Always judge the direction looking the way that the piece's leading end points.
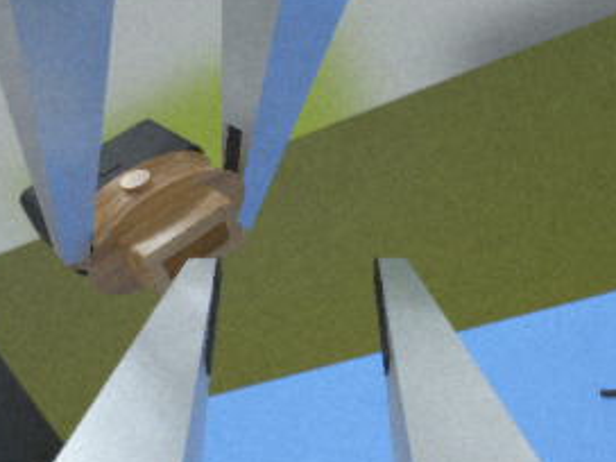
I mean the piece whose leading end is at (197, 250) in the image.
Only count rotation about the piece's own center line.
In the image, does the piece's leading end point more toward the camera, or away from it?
toward
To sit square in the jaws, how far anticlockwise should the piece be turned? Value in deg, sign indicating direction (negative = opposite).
26
